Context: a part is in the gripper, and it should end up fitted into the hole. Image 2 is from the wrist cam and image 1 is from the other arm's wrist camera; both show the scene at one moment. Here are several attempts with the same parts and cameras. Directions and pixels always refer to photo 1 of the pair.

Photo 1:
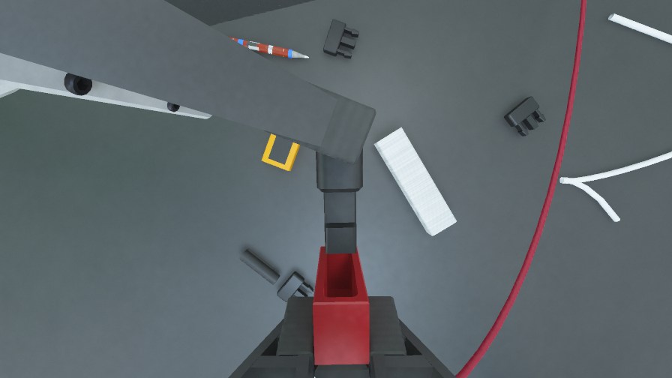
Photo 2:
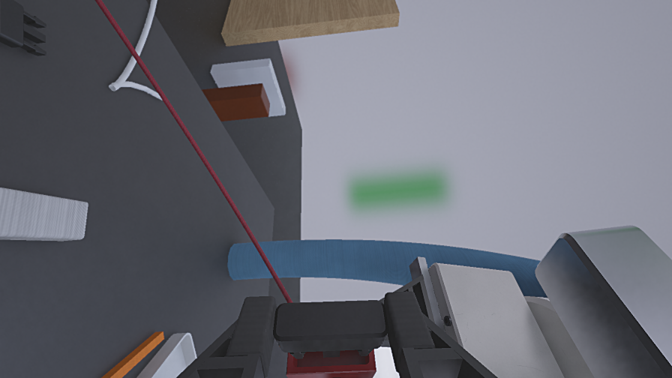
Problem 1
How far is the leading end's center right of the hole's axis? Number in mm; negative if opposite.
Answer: 0.2

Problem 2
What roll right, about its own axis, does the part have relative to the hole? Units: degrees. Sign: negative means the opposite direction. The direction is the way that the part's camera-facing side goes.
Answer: 0

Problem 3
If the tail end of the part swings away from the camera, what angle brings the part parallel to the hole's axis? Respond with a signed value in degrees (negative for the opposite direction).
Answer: 0
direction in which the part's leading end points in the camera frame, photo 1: [0.02, 0.98, 0.18]

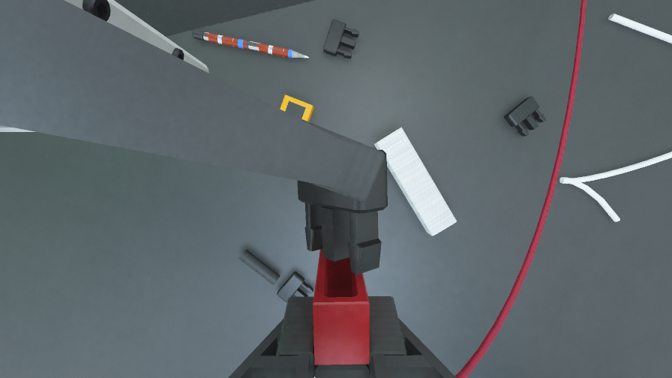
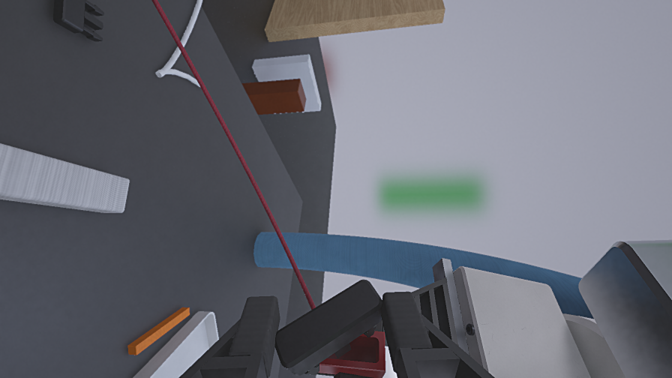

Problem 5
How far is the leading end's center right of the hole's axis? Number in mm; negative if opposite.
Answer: 0.0

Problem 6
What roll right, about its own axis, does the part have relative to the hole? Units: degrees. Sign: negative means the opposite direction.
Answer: 35

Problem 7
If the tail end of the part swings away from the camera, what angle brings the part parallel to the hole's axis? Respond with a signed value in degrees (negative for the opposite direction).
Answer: -5
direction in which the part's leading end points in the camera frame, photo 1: [0.04, 0.99, 0.09]

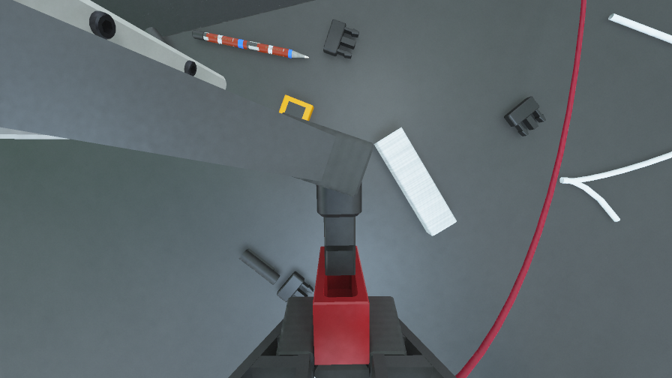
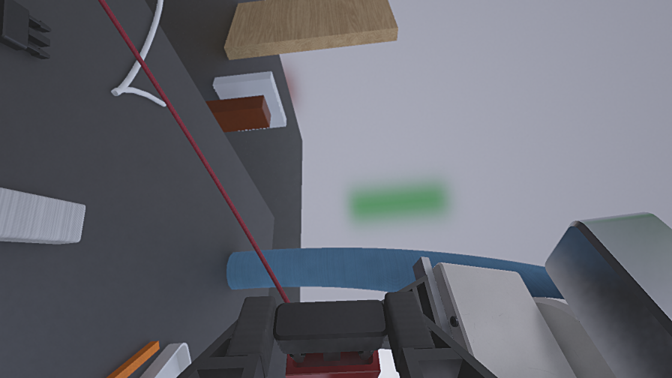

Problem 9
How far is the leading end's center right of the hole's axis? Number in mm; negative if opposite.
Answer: 0.0

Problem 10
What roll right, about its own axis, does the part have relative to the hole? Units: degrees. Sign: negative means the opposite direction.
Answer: 0

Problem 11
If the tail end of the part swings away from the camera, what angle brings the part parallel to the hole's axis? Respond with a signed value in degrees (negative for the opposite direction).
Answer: 0
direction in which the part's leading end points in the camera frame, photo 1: [0.02, 0.98, 0.17]
